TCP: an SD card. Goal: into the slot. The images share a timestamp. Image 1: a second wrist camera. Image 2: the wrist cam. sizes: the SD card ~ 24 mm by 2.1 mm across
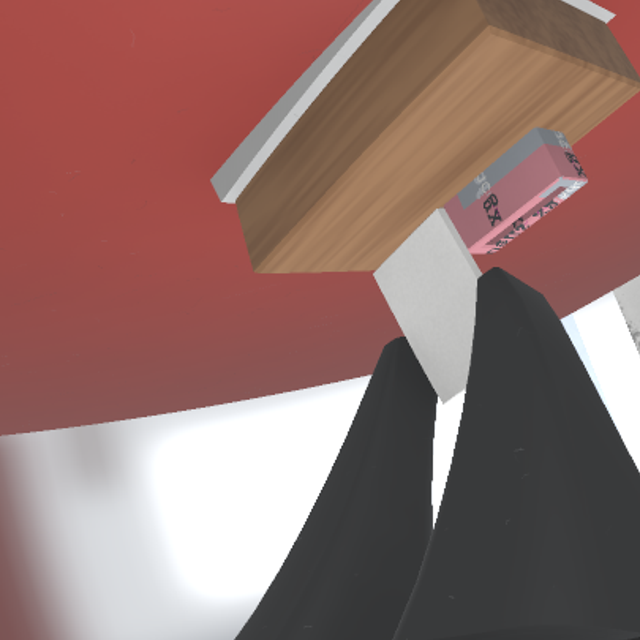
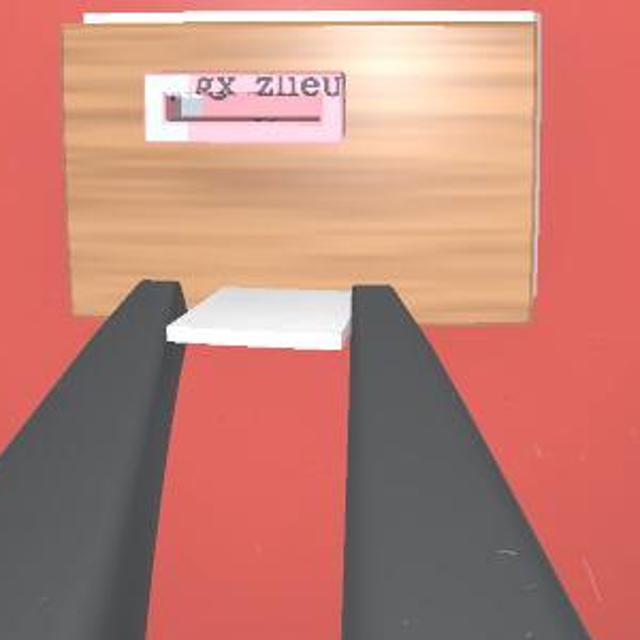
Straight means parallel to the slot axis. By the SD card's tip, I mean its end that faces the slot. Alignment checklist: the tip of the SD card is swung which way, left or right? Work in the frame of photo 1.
left
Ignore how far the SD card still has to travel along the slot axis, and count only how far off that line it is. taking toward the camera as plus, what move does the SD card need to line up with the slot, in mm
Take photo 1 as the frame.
-20 mm
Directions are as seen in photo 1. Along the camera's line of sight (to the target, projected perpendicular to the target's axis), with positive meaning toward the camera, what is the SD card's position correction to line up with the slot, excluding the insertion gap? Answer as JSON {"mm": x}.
{"mm": -20}
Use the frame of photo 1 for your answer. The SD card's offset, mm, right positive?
-26 mm
